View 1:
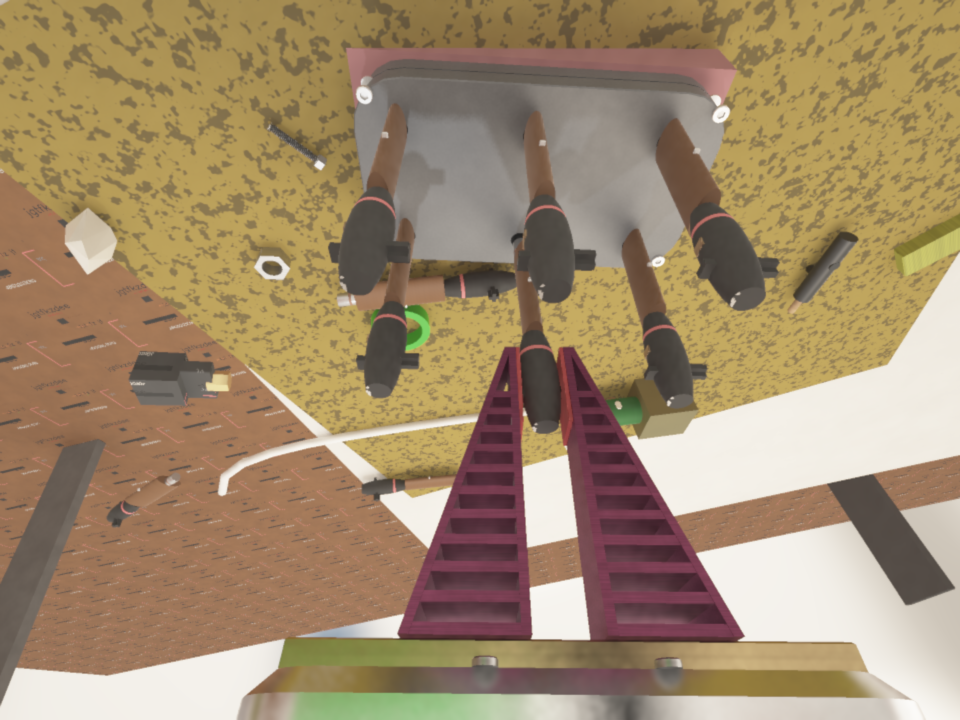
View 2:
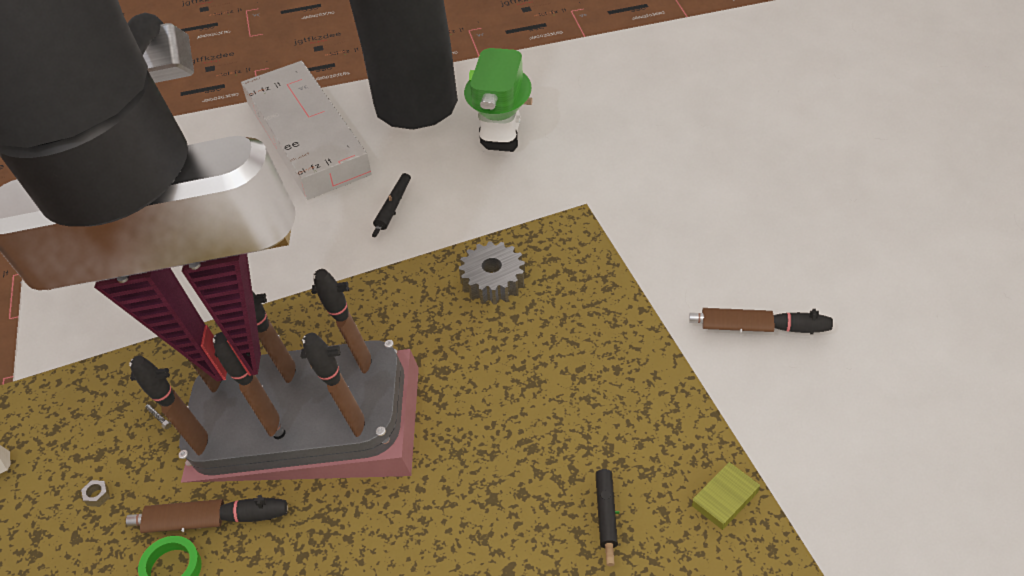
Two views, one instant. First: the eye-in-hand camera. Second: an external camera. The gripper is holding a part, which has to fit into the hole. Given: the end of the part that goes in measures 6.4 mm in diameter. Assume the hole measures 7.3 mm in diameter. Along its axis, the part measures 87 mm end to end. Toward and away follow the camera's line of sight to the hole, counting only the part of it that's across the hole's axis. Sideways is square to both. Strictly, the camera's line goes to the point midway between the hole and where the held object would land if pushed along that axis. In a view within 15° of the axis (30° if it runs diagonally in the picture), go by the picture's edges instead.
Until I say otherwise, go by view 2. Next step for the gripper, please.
It's lined up and straight, so guide it straight in.
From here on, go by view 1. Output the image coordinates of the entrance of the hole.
x=519, y=240
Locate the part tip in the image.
x=520, y=244
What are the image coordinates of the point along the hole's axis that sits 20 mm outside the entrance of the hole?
x=521, y=271
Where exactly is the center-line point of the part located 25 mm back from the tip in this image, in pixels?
x=526, y=285
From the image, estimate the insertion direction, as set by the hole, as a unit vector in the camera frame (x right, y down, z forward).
[0.01, -0.77, 0.64]
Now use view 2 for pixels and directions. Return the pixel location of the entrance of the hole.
x=279, y=433
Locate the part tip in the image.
x=278, y=431
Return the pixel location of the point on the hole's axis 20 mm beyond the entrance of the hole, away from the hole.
x=265, y=414
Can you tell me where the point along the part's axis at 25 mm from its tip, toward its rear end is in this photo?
x=263, y=407
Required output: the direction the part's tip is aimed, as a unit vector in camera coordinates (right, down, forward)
[0.16, 0.64, 0.75]
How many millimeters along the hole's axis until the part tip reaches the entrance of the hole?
2.3 mm
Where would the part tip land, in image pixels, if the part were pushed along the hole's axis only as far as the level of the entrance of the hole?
x=279, y=434
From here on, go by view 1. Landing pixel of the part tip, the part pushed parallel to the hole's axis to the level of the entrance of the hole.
x=520, y=240
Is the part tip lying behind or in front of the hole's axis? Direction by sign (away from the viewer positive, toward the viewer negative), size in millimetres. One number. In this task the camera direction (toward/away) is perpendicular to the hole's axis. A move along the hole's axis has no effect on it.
0.3
